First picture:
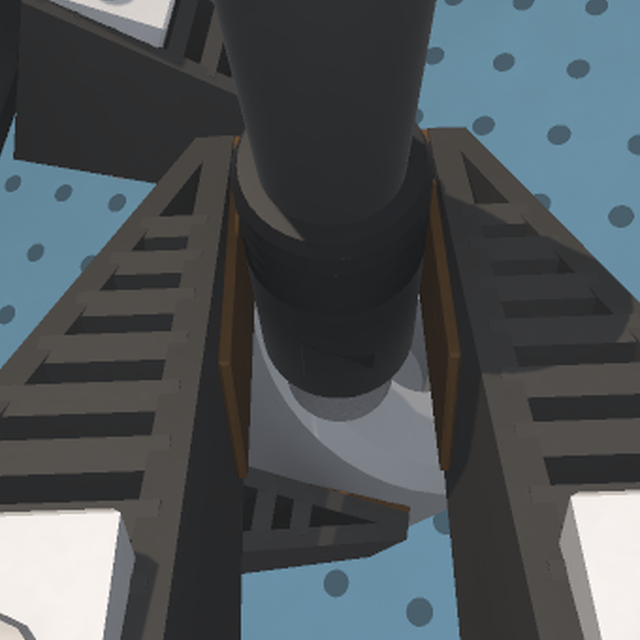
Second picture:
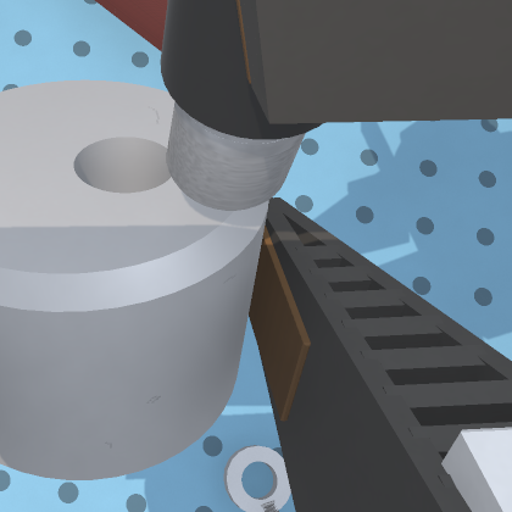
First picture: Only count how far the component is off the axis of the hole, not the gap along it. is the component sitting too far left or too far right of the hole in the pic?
too far left
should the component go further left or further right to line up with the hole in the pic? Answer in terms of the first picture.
further right
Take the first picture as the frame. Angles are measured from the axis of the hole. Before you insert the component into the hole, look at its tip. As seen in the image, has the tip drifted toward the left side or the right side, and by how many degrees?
The right side, 20 degrees
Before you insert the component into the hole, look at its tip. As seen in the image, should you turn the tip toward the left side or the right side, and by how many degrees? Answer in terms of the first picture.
The left side, 20 degrees
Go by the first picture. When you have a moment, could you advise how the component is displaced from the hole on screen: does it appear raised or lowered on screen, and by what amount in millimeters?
Lowered, 7 mm
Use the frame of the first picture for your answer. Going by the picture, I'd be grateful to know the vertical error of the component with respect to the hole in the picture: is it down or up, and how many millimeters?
Down, 7 mm
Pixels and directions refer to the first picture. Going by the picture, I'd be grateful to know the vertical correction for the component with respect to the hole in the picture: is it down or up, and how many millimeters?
Up, 7 mm
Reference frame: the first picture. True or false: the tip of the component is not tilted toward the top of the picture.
True
